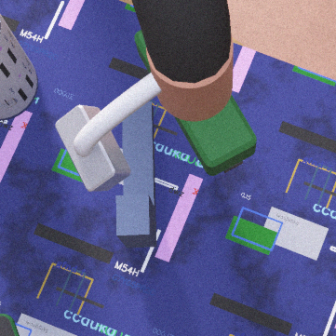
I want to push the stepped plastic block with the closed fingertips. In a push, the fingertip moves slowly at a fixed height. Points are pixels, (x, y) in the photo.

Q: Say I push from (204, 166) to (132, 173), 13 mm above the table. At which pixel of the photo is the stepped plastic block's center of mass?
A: (137, 192)

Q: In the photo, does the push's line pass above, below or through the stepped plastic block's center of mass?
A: Above it

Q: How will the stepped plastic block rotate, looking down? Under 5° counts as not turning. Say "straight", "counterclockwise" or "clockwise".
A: counterclockwise
